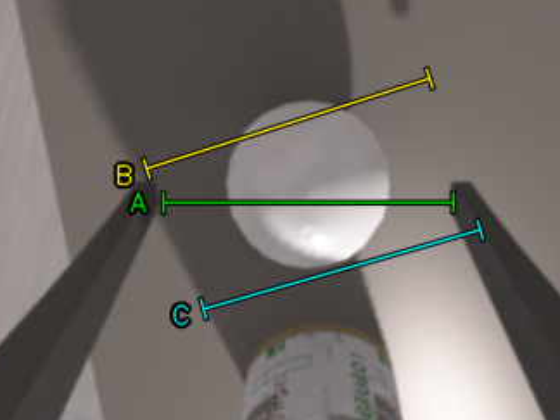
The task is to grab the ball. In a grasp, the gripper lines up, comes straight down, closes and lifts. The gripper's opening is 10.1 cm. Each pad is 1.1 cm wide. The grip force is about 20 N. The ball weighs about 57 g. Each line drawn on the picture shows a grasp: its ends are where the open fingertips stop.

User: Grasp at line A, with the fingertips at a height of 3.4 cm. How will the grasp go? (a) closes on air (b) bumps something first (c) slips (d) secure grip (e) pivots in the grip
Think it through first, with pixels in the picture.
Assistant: Open fingertips: (163, 202) and (453, 202)
Way in: clear.
The fingers overlap it by 2.2 cm from their tips.
Width at the pads: 5.4 cm
Once gripped, the pads press on it about 10° from head-on.
Weight: about 57 g
Center of mass: (308, 180), 0.5 cm horizontally from the middle of where it's gripped
The pads can hold that.
Answer: d
